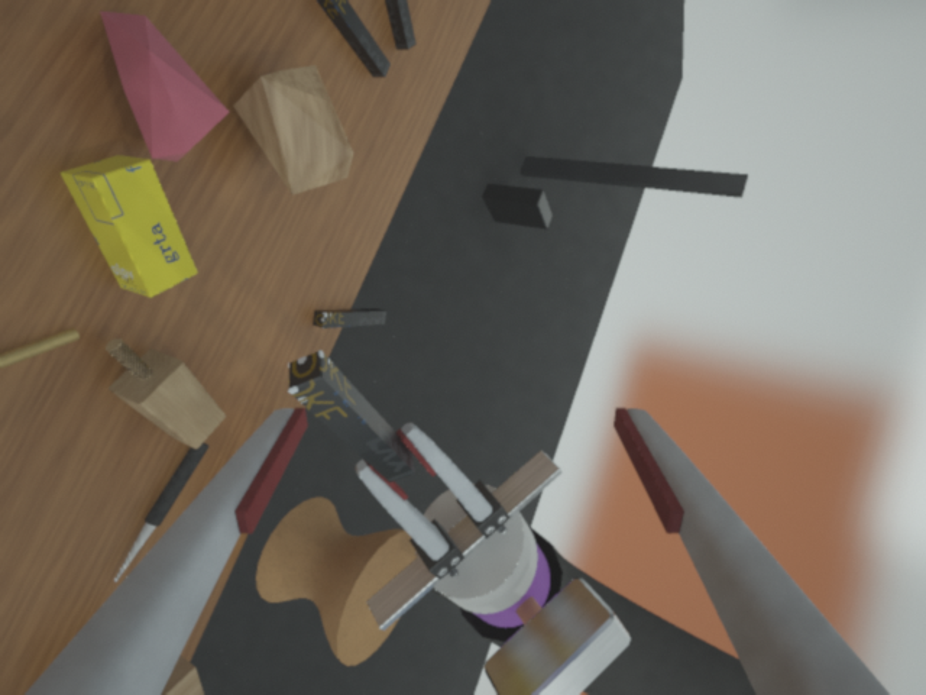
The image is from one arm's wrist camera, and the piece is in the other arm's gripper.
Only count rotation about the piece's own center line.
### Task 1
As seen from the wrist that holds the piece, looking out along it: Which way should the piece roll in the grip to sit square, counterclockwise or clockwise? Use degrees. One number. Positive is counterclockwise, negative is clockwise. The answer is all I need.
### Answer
-23
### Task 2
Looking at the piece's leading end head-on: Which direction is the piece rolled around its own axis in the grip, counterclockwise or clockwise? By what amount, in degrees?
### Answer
clockwise, 23°
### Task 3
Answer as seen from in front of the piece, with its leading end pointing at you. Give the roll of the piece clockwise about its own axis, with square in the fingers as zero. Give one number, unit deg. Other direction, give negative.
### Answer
23
